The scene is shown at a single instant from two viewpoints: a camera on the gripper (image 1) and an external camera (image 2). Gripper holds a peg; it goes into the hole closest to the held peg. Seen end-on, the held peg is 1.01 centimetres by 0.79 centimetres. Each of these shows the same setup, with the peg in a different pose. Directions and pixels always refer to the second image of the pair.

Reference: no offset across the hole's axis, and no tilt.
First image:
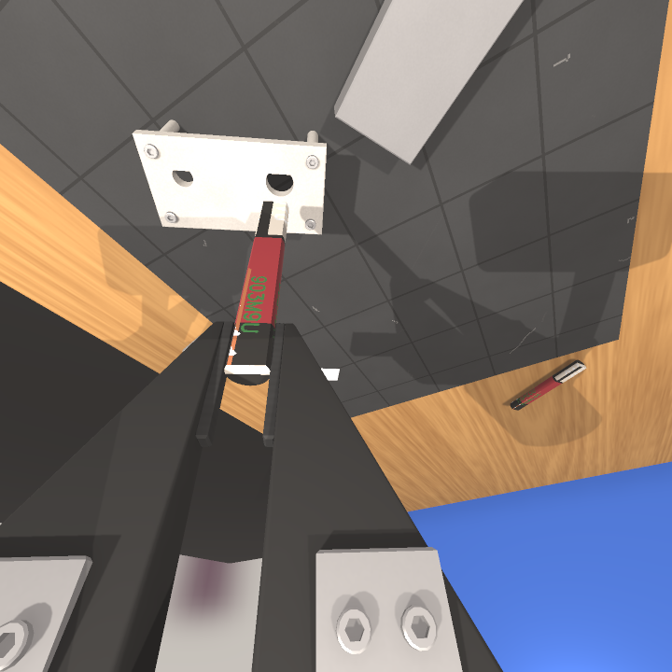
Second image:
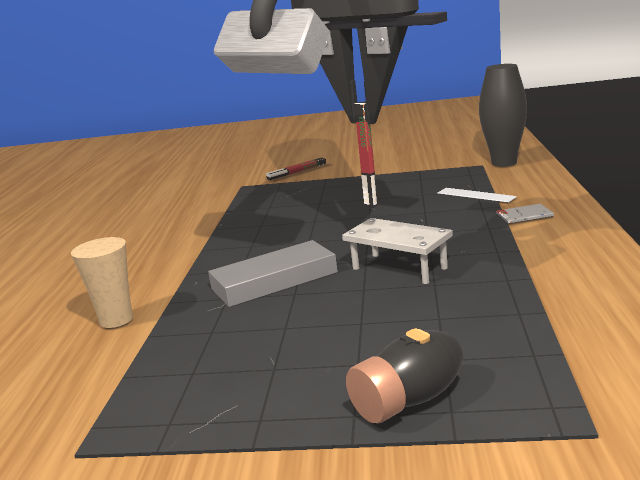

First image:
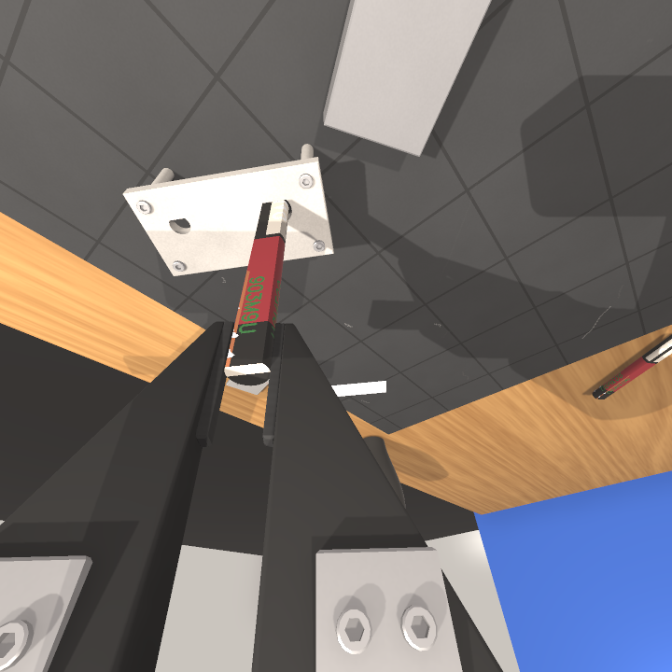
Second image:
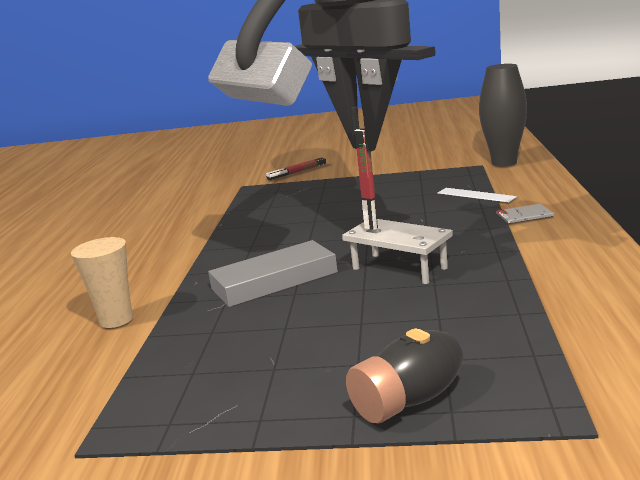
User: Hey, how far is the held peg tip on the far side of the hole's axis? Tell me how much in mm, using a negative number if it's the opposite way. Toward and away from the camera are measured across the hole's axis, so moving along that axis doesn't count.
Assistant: -1.7

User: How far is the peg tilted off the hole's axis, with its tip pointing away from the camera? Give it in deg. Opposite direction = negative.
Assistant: 0

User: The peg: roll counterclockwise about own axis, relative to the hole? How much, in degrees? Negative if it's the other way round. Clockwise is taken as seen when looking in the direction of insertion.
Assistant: -1
